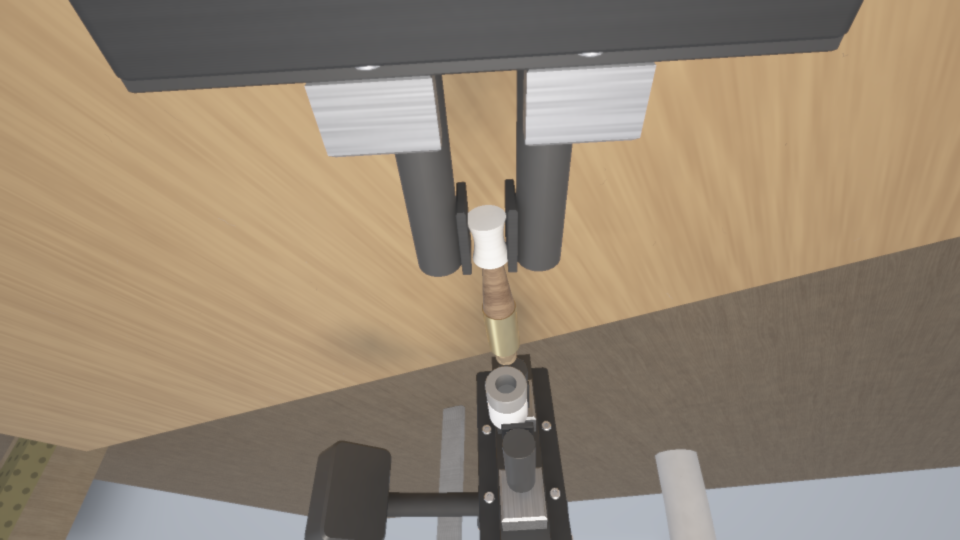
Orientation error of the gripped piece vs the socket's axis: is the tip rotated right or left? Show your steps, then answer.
Tip at [506, 356]
50 mm back along its center line: [491, 256]
If it were straight, that would be at [497, 255]
The difference has a component of 6.6 px left
At about 3.69 px/mm, that's 6.6 / 3.69 = 1.8 mm
Its rear end leans asin(1.8 / 50) = 2° that way, so its tip points right
=> right
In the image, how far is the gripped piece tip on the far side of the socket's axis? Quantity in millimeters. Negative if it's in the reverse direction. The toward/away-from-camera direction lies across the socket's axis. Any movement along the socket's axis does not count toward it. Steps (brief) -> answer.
Tip at [506, 356], socket at [505, 383]
Gap along the axis ≈ 21.6 mm
Pushed straight in, it lands at [508, 387]
Its miss has a component of 3.7 px closer to the camera
Scale that way ≈ 2.34 px/mm
Offset = 3.7 / 2.34 = 1.6 mm
=> -1.6
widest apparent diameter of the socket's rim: 22 px
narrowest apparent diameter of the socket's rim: 19 px
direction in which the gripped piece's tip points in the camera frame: [0.12, 0.68, 0.73]
